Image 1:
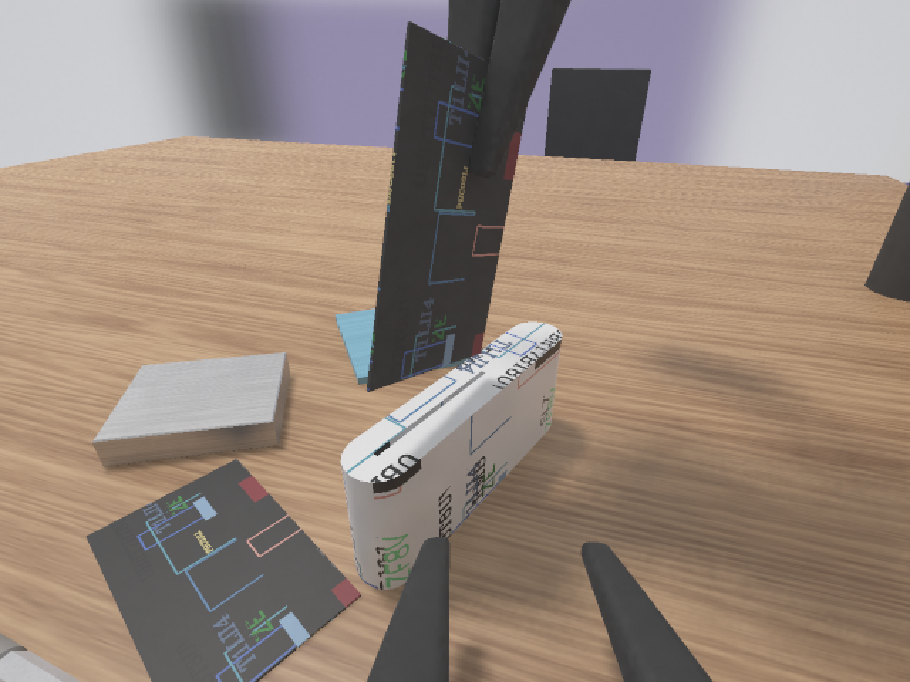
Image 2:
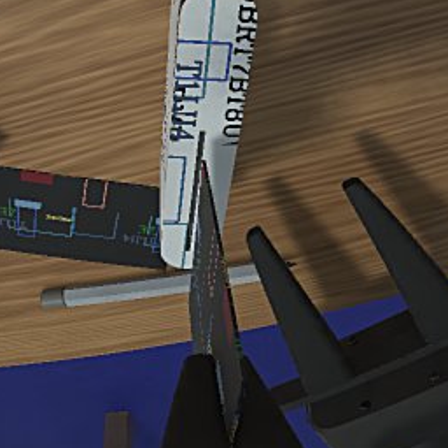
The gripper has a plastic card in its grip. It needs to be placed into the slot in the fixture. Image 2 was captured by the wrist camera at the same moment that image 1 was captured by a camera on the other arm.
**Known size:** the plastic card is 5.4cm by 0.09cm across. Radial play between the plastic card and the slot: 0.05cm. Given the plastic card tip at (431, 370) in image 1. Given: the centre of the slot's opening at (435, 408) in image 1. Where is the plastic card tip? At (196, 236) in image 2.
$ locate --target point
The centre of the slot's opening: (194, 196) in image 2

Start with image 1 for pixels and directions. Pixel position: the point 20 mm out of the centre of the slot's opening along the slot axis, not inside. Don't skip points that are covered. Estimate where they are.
(434, 356)
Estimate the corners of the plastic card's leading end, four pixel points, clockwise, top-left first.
(370, 390), (476, 353), (478, 354), (372, 391)
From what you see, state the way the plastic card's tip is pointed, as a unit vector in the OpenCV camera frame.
[-0.16, 0.94, 0.32]
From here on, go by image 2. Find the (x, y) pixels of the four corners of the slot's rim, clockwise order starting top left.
(199, 131), (205, 131), (190, 250), (184, 250)
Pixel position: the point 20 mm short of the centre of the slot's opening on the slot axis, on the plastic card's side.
(197, 241)
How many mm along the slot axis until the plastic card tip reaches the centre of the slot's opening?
16.0 mm
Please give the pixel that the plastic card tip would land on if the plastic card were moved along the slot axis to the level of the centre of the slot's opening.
(194, 200)
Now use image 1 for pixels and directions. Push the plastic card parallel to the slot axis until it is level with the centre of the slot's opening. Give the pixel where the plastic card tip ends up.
(432, 411)
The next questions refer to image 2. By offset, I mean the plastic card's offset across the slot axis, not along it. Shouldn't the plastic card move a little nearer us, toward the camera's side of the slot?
Yes
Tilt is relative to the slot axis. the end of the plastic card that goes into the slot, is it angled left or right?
left
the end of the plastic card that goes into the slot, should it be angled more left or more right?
right
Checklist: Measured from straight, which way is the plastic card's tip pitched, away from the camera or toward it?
The tip is pitched 14° away from the camera.
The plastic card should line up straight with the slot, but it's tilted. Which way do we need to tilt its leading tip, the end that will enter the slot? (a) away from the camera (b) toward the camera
b
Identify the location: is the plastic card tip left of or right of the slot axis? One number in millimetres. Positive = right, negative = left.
-0.2
